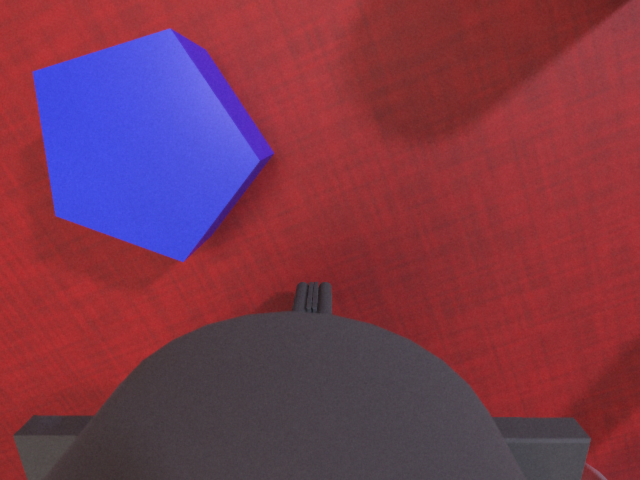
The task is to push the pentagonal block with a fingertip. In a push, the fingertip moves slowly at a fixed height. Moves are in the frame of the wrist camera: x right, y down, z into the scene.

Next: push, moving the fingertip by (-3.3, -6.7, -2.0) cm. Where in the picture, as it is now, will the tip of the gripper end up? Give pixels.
(218, 111)

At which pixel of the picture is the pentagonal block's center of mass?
(162, 150)

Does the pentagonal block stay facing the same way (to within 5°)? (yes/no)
no

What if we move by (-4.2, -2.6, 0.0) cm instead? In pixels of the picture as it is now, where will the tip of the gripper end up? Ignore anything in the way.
(210, 231)

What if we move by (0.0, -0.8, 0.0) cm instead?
(314, 277)
